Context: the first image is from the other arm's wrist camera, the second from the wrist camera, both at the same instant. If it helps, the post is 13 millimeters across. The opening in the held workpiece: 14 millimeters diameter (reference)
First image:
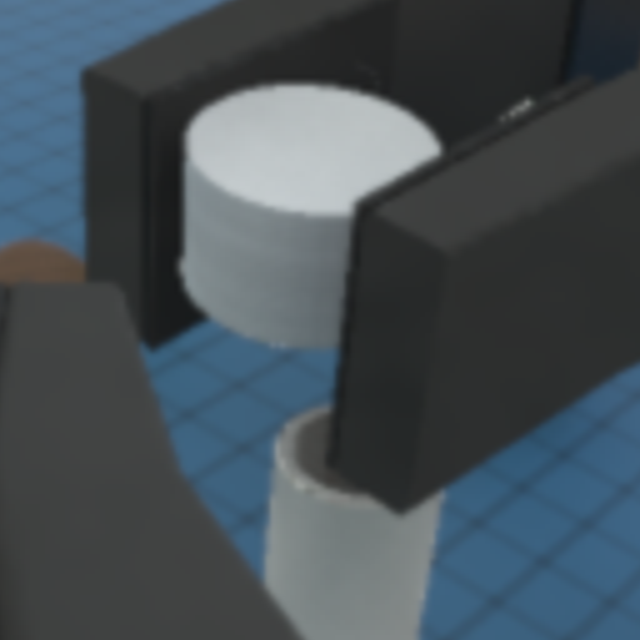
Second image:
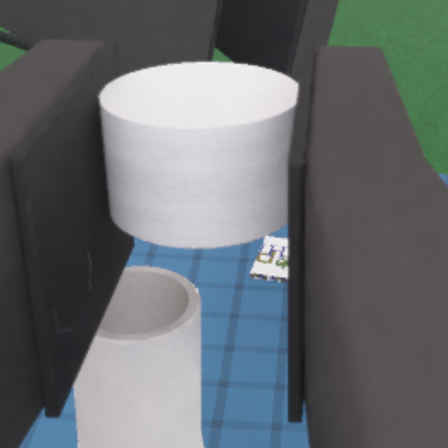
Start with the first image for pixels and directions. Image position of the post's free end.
[361, 452]
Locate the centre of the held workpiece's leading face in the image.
[303, 278]
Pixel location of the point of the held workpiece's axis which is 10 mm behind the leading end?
[313, 159]
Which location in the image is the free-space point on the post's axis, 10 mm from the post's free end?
[375, 338]
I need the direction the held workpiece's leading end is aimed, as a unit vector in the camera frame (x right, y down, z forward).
[0.02, 0.73, 0.69]
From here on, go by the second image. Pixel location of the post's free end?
[135, 301]
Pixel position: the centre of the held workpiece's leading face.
[206, 204]
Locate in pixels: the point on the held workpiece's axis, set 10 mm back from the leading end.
[202, 103]
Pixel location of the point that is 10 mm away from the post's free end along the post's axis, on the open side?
[131, 214]
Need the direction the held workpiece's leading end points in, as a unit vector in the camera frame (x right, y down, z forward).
[-0.02, 0.91, 0.42]
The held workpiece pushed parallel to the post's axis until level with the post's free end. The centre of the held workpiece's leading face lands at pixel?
[206, 306]
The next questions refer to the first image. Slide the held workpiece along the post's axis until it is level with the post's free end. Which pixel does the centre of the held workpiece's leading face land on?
[292, 409]
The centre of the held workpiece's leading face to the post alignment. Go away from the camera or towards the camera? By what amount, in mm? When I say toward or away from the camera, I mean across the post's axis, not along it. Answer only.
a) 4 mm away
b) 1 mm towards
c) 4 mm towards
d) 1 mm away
c
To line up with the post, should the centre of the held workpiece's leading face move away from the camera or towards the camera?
towards
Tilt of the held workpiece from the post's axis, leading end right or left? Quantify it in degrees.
left, 0.4°
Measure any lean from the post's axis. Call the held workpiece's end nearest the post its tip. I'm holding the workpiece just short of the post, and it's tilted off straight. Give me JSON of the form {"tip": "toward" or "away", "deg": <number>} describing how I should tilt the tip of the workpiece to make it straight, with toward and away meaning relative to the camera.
{"tip": "toward", "deg": 4.3}
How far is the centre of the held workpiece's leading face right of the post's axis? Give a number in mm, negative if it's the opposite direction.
-6
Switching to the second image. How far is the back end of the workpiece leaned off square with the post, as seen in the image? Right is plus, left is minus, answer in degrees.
-2.3°
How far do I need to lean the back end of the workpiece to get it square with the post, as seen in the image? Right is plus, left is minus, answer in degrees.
2.3°
